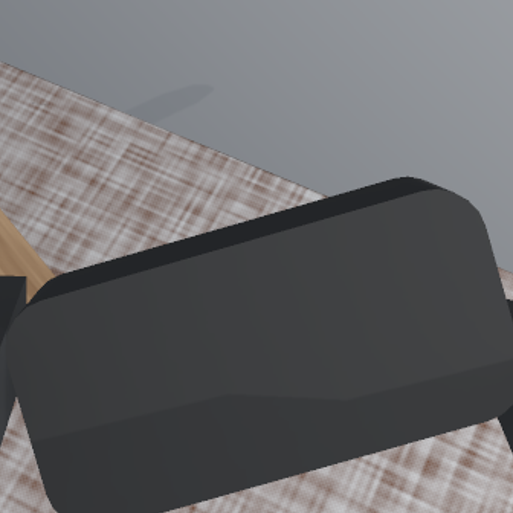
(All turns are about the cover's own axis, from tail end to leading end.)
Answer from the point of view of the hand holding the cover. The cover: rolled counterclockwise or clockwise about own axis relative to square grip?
counterclockwise
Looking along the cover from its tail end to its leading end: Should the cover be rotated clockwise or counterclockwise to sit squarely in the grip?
clockwise
